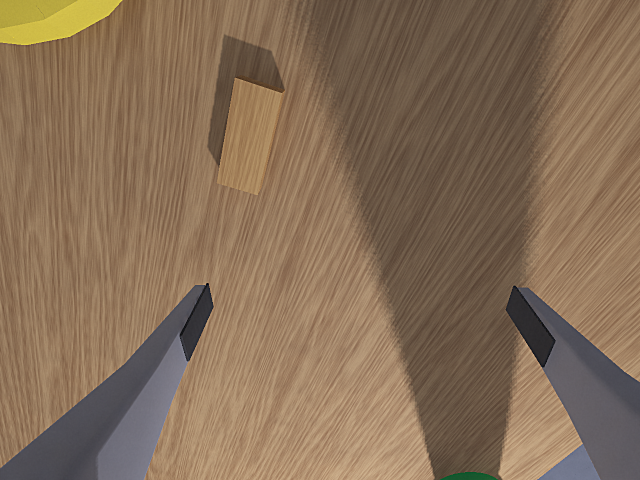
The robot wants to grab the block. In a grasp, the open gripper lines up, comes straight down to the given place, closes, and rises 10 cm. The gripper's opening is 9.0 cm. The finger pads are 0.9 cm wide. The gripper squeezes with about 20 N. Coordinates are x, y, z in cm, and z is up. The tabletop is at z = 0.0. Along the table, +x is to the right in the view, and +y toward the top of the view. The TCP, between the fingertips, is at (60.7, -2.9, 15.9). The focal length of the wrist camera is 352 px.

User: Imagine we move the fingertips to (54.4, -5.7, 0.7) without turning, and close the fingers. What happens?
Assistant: It slips out as the fingers close.

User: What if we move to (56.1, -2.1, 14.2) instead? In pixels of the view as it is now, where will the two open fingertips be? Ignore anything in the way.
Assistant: (88, 242) and (351, 243)

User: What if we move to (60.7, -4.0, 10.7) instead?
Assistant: (250, 242) and (451, 243)

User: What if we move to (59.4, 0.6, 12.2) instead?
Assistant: (191, 149) and (450, 147)

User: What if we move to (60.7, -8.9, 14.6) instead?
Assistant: (242, 387) and (456, 391)
